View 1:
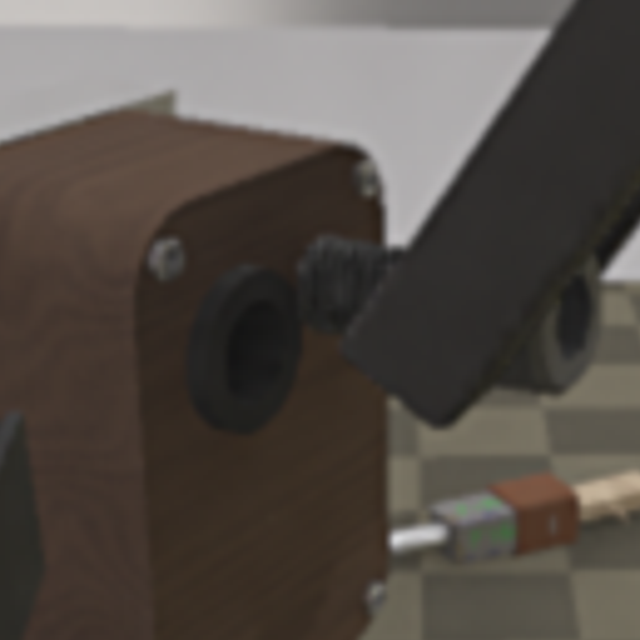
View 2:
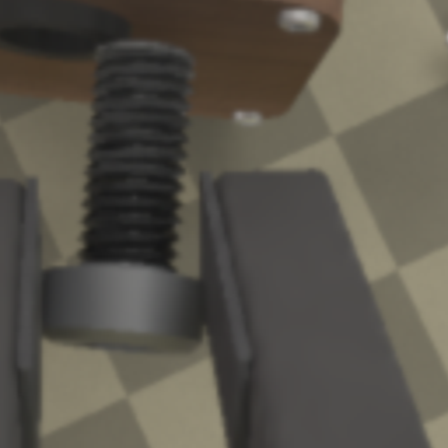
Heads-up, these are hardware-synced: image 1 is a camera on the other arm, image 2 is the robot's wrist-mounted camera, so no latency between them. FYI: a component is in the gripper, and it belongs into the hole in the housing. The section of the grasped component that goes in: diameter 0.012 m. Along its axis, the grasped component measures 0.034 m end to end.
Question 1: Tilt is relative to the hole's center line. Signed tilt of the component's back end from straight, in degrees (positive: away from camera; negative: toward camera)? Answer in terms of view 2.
-3°
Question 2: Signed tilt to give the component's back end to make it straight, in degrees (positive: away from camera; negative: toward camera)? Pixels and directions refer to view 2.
+3°
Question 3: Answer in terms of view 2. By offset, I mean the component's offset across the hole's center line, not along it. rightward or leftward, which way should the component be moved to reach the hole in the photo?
leftward
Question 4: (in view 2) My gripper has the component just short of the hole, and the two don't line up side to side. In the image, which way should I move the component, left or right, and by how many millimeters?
Left, 11.6 mm
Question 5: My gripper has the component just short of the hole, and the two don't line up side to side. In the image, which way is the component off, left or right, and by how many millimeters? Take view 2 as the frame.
Right, 11.6 mm
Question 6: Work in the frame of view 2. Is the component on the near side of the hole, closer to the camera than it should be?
Yes
